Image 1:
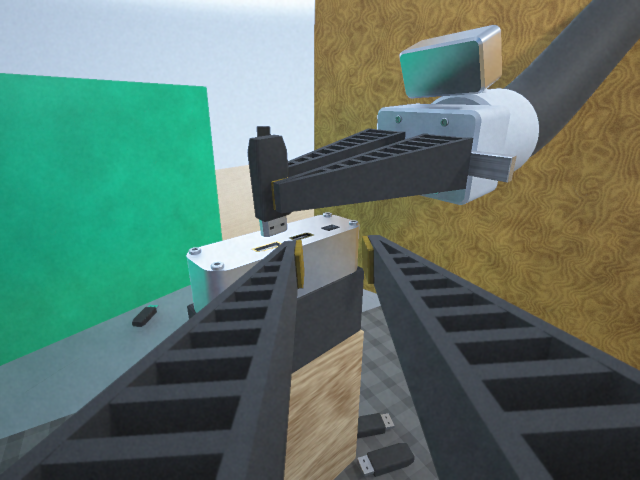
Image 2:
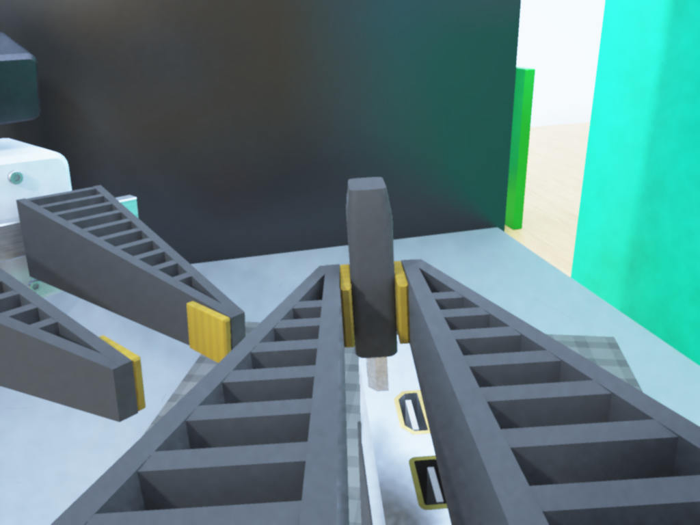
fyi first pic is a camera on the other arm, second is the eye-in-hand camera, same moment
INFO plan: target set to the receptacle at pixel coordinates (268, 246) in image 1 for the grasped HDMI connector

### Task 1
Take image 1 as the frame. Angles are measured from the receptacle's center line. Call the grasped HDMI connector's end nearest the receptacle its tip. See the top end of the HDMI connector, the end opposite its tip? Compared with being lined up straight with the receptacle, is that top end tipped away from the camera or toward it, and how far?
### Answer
Toward the camera, 4 degrees.

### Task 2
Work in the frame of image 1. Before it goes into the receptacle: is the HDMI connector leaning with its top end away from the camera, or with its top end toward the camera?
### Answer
toward

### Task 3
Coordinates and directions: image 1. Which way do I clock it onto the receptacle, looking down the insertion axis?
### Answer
Counterclockwise

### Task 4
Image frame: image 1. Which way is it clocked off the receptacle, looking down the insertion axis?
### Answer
Clockwise

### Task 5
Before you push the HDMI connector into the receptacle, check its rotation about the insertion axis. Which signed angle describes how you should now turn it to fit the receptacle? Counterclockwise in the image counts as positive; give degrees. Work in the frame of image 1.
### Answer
+3°

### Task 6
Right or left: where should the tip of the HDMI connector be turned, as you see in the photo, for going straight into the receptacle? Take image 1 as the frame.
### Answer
left

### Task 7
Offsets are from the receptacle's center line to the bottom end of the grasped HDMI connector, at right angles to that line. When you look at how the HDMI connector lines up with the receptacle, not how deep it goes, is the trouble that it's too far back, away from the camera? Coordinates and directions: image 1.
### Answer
No

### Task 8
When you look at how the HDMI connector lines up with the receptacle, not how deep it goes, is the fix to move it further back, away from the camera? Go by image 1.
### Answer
Yes

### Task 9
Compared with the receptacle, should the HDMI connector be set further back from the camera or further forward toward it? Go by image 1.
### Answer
Further back

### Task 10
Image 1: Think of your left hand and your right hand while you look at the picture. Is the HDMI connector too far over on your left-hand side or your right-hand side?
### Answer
It's too far over on the right-hand side.

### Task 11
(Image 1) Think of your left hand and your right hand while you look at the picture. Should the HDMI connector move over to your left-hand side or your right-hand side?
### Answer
It should move over to the left-hand side.

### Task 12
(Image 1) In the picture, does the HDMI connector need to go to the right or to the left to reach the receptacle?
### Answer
It needs to go to the left.
